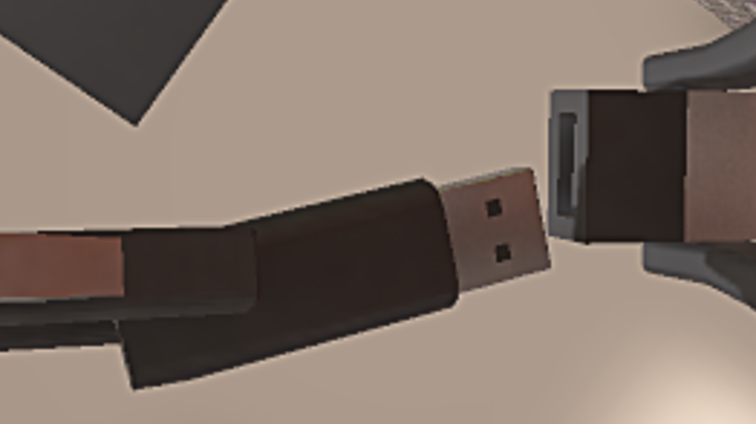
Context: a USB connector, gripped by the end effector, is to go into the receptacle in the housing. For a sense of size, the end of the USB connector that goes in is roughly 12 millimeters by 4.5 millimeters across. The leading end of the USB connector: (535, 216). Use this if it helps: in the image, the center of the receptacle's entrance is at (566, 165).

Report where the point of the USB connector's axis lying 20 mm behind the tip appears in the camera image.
(374, 258)
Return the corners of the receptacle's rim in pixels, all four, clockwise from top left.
(558, 112), (576, 113), (574, 218), (557, 215)
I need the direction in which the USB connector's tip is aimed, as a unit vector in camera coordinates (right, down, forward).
[0.93, -0.22, 0.30]
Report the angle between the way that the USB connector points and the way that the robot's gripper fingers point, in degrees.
11.9
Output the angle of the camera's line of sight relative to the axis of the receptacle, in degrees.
64.2
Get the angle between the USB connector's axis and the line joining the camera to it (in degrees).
67.6
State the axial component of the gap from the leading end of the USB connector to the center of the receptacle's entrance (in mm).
4.2
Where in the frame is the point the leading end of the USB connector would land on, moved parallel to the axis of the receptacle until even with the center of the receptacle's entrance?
(568, 216)
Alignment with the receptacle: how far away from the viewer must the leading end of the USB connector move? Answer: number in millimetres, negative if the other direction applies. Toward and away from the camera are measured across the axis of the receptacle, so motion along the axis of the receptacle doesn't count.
0.3
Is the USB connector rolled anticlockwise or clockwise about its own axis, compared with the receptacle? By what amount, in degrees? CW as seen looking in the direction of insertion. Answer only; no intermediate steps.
0.3° anticlockwise
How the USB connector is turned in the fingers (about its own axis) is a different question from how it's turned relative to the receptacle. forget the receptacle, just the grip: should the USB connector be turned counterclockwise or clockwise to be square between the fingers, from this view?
counterclockwise
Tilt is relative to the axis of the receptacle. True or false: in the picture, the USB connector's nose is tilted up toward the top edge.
True
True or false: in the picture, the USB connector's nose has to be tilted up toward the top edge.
False
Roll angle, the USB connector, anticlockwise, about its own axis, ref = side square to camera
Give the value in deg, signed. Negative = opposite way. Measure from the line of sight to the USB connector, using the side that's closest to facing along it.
-10.5
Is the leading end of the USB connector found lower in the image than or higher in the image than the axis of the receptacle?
lower
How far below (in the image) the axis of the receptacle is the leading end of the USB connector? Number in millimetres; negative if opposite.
6.0
